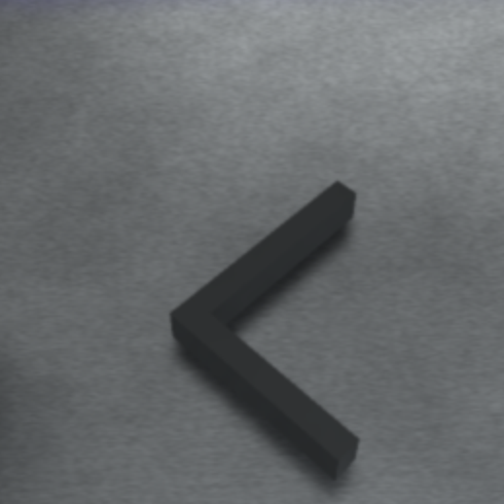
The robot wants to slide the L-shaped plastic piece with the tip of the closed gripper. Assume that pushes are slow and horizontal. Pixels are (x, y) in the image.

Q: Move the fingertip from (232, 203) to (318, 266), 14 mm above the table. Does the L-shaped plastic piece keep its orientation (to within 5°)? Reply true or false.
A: false
